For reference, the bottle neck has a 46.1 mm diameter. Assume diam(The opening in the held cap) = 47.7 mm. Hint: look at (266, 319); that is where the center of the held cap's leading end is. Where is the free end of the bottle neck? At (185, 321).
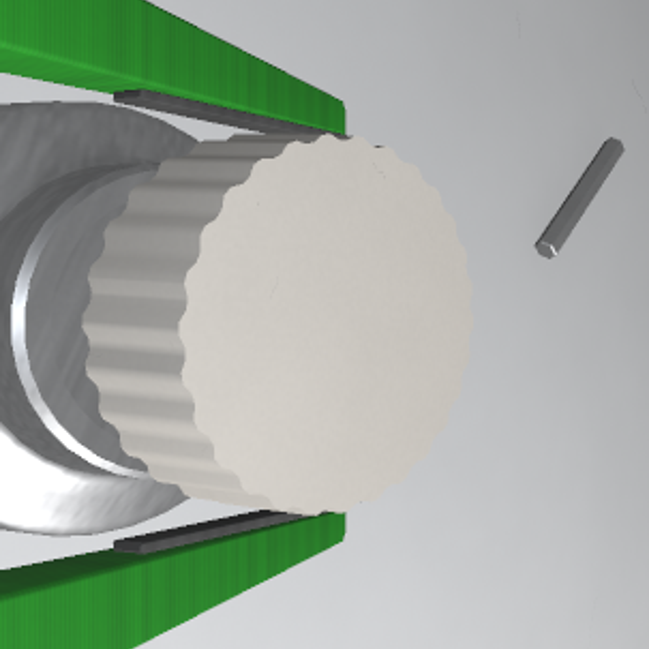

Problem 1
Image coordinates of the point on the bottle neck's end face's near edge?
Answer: (24, 316)

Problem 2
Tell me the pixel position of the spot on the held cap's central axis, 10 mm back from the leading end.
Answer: (324, 323)

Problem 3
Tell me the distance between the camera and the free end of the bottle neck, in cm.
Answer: 18.0 cm

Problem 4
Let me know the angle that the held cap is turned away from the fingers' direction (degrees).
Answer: 91

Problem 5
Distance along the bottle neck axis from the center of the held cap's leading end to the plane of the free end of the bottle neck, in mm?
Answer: 17.1 mm

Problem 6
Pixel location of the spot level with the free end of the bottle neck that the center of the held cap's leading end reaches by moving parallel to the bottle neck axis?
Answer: (174, 316)

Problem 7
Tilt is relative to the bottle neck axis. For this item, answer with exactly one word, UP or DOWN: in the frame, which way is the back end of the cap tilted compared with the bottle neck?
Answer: DOWN

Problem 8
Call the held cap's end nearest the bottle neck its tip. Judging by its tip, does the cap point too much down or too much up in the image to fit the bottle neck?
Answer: up

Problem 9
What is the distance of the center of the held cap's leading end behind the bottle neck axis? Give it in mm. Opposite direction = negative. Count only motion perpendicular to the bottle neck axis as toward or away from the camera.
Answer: -1.8

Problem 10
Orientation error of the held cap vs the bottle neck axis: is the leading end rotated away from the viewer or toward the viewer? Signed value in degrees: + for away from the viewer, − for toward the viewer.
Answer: -1
